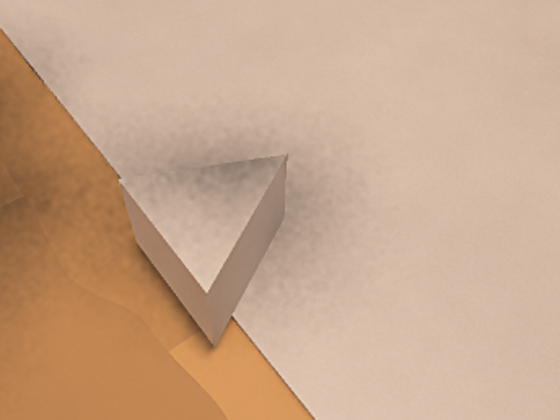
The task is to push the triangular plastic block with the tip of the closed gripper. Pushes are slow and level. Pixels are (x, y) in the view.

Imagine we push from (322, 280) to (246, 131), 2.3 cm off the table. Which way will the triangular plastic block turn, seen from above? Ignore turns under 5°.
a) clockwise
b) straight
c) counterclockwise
c
